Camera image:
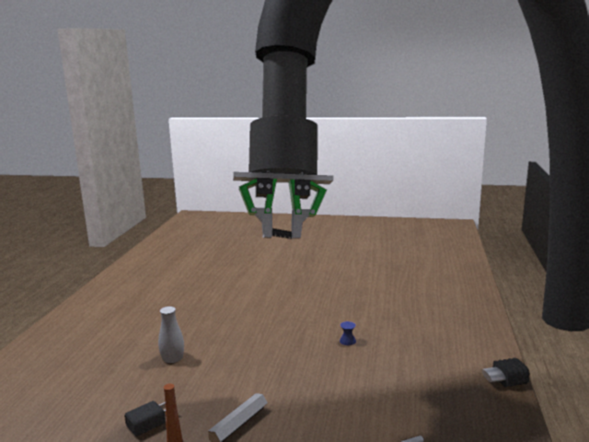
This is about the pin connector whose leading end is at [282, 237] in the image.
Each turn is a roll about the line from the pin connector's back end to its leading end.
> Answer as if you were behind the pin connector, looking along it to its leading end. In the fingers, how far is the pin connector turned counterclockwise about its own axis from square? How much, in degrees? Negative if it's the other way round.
+8.3
